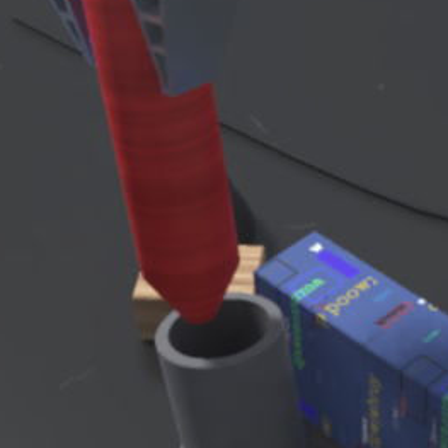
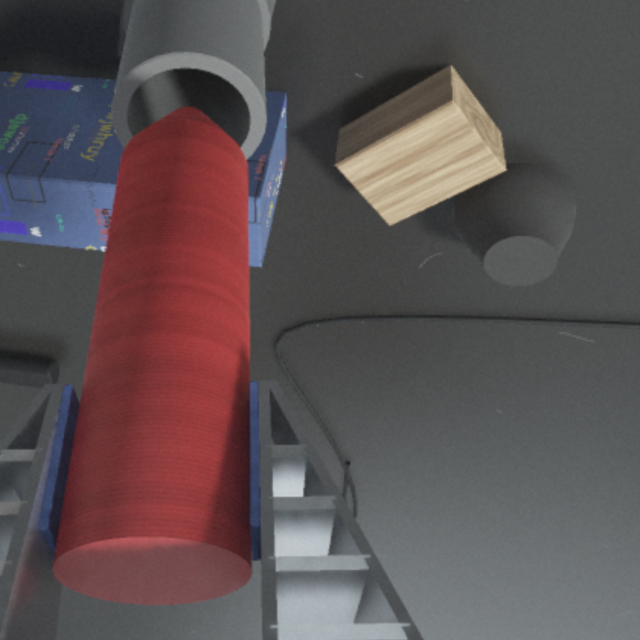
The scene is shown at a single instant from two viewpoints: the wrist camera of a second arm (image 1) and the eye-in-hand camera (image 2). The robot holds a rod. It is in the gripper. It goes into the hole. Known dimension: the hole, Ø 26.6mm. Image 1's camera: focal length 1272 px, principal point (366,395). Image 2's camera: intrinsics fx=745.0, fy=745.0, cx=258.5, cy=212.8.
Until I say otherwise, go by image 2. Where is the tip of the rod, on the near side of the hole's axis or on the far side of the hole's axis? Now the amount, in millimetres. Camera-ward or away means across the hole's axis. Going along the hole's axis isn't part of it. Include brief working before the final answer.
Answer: Image 2: leading end at (188,121), hole at (189,120)
Image 1: leading end at (200,315), hole at (219,327)
Let g be the gap along the axis, d the offset away from image 2's camera, and s the offset to the right in image 2
s ≈ -0.2 mm
In image 2 it looks 0.3 mm out along the axis: 0.6 g + 0.8 d = 0.3
In image 1 it looks -3.9 mm across the axis (right is positive): 0.91 d - 0.41 s = -3.9
Solving: g = 6.3 mm, d = -4.4 mm
Answer: 4.4 mm to the near side
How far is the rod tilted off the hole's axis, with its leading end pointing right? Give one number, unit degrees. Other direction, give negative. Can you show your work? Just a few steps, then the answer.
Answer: Leading end at (188,121)
50 mm back along its center line: (172,323)
If it were straight, that would be at (171,314)
The difference has a component of 1.9 px right
At about 6.39 px/mm, that's 1.9 / 6.39 = 0.3 mm
Its rear end leans asin(0.3 / 50) = 0° that way
Answer: 0
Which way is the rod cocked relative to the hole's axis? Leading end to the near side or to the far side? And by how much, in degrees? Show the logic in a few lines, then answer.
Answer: Leading end at (188,121)
50 mm back along its center line: (172,323)
If it were straight, that would be at (171,314)
The difference has a component of 8.7 px to the far side
At about 3.96 px/mm, that's 8.7 / 3.96 = 2.2 mm
Its rear end leans asin(2.2 / 50) = 3° that way, so its leading end points to the near side
Answer: 3° to the near side
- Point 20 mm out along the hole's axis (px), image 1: (204,261)
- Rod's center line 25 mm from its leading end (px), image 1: (183,227)
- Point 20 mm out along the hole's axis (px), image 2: (183,182)
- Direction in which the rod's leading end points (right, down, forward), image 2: [-0.02, -0.72, 0.69]
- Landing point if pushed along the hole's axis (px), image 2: (189,103)
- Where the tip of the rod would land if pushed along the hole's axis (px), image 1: (204,335)
